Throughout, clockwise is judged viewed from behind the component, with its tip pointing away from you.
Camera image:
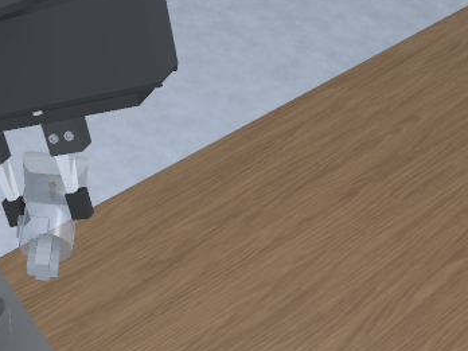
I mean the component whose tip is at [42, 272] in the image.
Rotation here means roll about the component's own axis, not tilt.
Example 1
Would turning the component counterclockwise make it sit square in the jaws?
No
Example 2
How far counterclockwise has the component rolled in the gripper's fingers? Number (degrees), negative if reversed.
26
